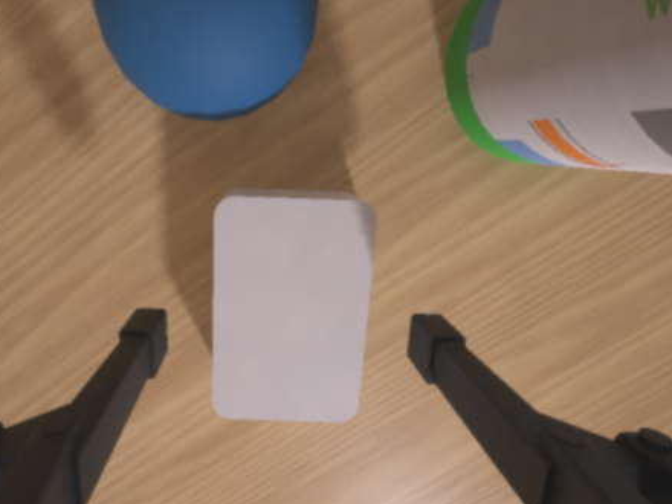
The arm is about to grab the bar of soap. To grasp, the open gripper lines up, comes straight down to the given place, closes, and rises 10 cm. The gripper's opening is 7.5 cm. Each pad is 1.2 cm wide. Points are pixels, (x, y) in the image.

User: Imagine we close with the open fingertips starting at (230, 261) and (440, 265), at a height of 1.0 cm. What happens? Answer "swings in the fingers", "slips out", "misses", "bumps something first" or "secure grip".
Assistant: bumps something first
